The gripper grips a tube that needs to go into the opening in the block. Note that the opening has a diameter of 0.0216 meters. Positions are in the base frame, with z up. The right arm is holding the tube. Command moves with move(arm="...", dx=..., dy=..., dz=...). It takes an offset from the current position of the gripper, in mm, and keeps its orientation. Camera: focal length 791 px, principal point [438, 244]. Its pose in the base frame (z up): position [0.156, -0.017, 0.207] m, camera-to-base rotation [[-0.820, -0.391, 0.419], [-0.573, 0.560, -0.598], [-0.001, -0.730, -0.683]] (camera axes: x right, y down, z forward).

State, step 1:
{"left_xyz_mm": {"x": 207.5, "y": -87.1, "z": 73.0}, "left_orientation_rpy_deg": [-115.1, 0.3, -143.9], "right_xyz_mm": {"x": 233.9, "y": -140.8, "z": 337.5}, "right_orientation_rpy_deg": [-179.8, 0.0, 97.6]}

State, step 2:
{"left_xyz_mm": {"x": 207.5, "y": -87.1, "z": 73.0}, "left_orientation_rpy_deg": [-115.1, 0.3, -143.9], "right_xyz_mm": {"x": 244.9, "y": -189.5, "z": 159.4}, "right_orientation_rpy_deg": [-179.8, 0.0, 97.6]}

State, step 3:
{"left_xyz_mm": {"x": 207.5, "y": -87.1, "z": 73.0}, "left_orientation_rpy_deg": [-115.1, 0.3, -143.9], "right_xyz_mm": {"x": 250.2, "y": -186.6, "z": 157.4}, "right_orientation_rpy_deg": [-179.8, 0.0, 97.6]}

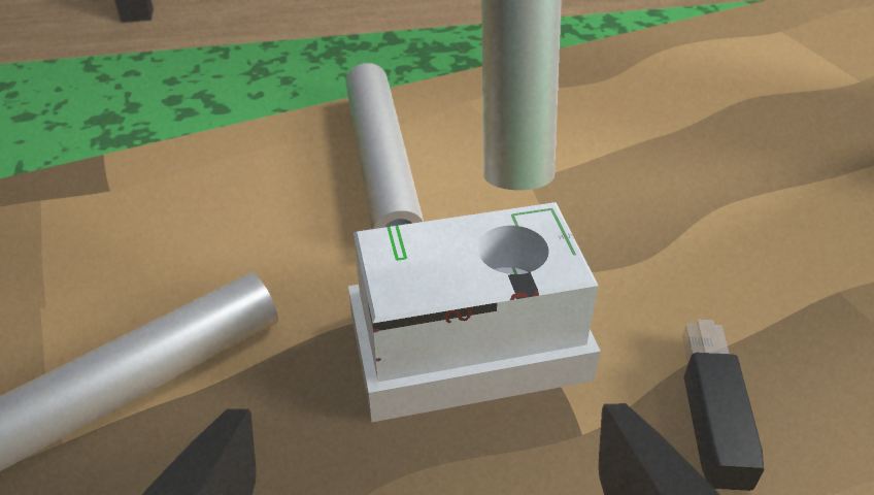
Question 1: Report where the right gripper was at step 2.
{"x": 244.9, "y": -189.5, "z": 159.4}
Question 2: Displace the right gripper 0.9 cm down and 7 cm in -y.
move(arm="right", dx=0.0, dy=-70.0, dz=-9.0)
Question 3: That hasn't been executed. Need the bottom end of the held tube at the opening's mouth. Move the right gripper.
move(arm="right", dx=0.4, dy=-1.1, dz=-29.4)
